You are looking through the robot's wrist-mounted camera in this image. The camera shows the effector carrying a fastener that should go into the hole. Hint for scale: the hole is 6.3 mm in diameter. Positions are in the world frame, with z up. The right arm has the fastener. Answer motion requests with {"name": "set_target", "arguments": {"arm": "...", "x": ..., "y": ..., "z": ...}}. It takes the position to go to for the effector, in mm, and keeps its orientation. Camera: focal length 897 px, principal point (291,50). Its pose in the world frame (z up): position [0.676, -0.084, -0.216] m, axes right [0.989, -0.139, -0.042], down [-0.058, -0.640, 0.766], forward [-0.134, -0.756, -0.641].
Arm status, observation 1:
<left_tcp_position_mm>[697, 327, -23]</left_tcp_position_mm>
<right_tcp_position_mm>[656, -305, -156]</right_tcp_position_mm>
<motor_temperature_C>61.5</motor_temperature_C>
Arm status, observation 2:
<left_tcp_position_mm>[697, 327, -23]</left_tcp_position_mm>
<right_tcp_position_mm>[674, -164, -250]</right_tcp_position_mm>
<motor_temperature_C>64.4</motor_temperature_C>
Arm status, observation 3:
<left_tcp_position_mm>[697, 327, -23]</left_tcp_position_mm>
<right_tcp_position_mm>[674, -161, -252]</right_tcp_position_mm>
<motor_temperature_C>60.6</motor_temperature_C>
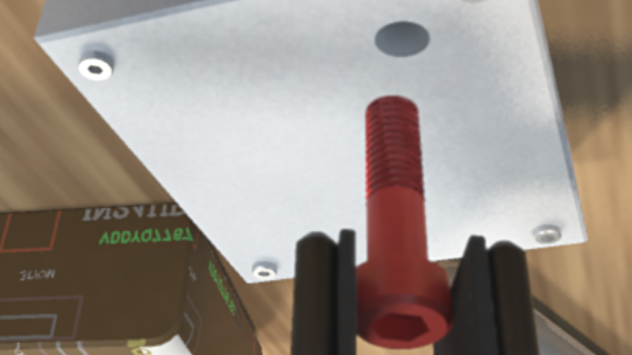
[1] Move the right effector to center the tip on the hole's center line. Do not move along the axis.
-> {"name": "set_target", "arguments": {"arm": "right", "x": 676, "y": -160, "z": -252}}

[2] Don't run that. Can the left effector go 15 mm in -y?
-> {"name": "set_target", "arguments": {"arm": "left", "x": 697, "y": 312, "z": -23}}
